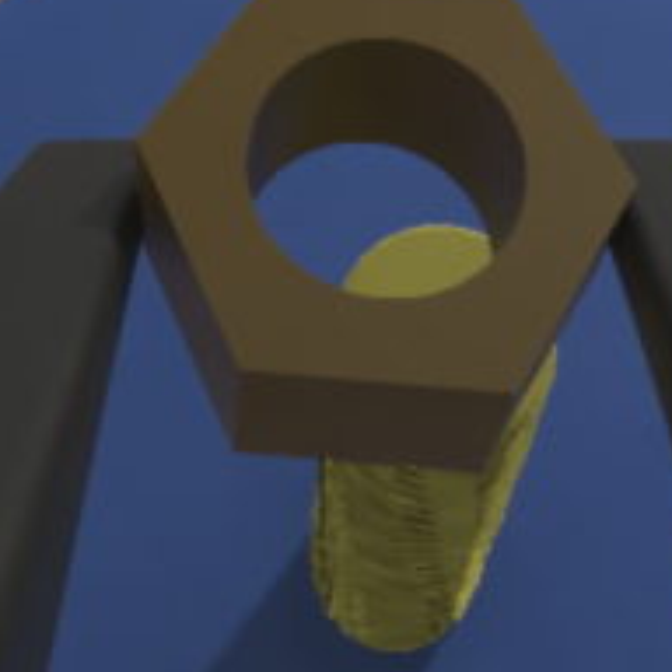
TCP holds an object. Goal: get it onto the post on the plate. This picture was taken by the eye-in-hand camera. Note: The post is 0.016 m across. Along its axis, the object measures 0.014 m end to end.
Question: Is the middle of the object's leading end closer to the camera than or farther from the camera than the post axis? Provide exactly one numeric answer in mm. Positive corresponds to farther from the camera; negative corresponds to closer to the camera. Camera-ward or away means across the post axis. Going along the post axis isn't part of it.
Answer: 0.4

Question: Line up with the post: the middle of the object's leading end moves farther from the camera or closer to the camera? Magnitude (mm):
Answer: closer, 0.4 mm

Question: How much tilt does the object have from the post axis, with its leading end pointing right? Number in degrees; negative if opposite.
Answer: -2

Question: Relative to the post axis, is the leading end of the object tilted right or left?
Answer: left

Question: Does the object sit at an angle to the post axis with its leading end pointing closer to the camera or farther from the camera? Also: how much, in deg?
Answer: closer, 1 degree
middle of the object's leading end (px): (366, 258)
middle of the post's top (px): (445, 329)
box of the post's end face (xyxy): [340, 229, 551, 439]
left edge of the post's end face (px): (341, 307)
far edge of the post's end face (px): (460, 230)
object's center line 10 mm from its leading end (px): (380, 188)
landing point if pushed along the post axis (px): (360, 306)
